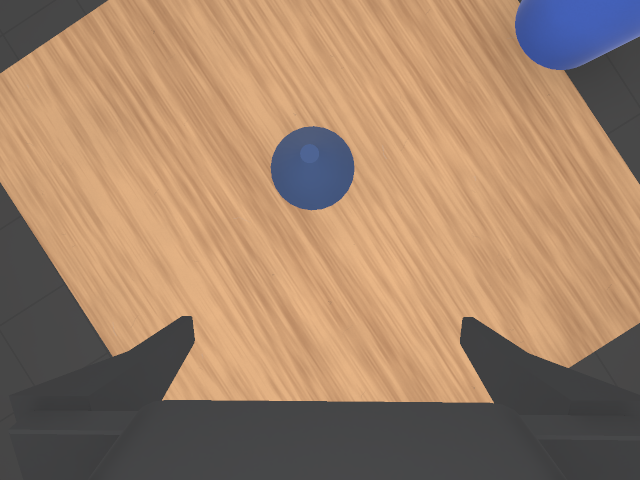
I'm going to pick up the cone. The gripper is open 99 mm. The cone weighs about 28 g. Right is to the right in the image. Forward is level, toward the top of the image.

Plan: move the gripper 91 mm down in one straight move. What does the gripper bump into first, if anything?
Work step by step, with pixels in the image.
Path of the gripper's tip: [326, 329] to [326, 290]
Height above the table: 85 mm to -5 mm
After 85 mm, a finger hits the table at [410, 299].
Answer: The table
